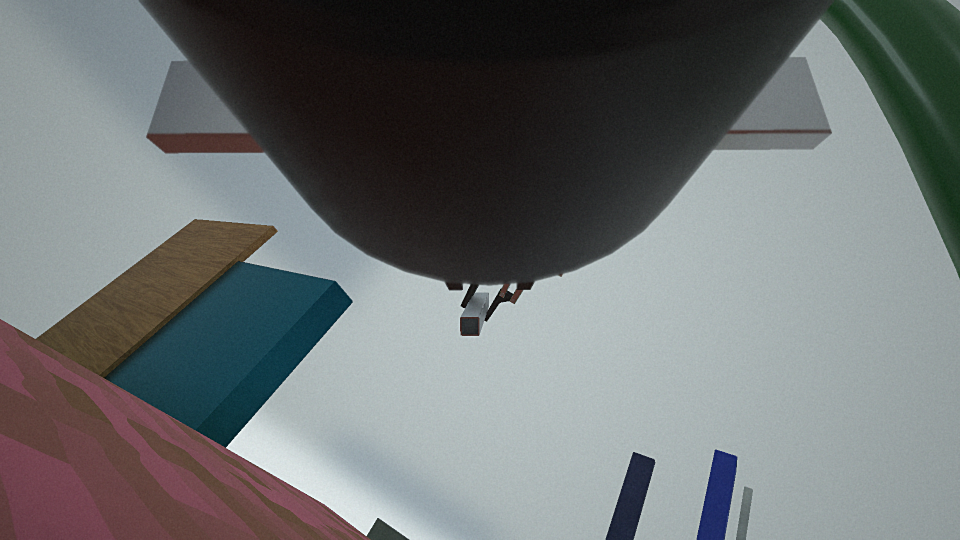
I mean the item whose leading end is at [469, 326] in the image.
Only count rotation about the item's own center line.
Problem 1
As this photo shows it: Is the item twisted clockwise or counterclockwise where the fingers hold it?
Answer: counterclockwise
